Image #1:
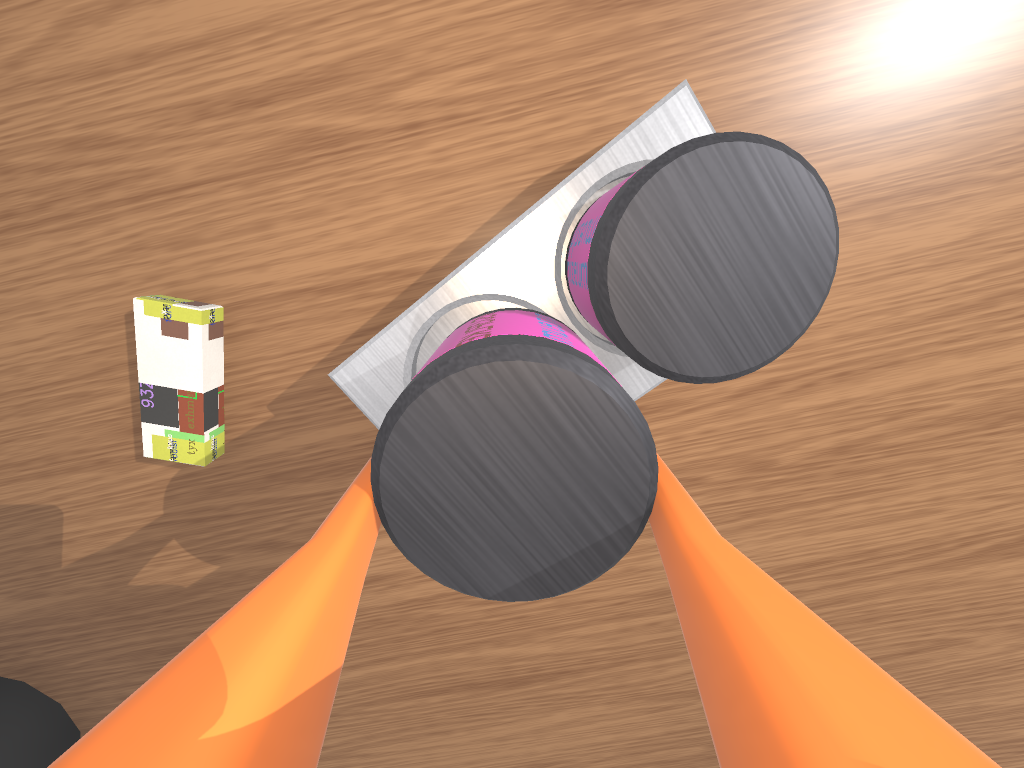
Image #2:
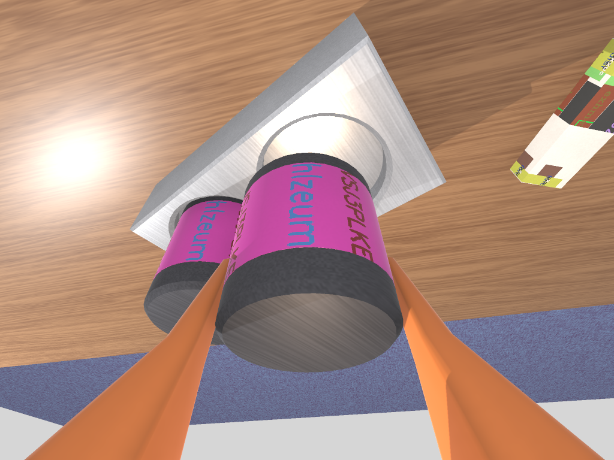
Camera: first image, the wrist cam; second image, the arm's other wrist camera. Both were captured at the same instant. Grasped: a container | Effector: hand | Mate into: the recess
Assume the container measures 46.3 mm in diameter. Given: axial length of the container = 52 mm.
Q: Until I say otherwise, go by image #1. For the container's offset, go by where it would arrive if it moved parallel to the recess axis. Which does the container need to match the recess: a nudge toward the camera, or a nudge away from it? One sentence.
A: It needs a nudge away from the camera.
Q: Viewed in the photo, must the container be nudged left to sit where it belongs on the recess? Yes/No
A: Yes
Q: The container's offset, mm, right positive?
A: 6.5 mm
